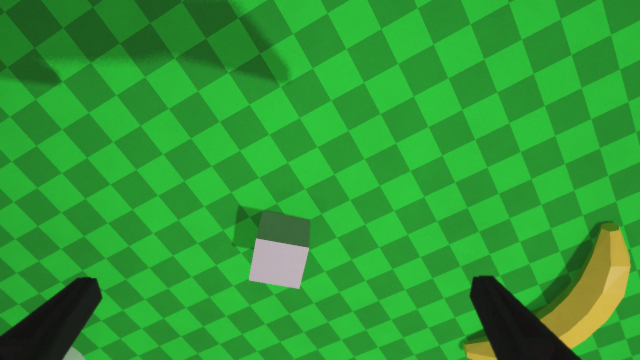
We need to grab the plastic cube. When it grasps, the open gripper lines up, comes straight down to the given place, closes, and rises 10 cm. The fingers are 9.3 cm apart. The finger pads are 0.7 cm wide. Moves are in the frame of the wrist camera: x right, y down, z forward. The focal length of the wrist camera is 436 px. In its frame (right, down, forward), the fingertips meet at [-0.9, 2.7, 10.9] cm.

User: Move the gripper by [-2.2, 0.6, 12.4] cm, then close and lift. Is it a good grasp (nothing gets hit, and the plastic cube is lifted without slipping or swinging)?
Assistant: Yes.

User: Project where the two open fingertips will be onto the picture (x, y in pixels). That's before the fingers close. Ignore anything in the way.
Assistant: [175, 240] and [348, 240]

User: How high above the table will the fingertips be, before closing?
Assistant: 1.5 cm
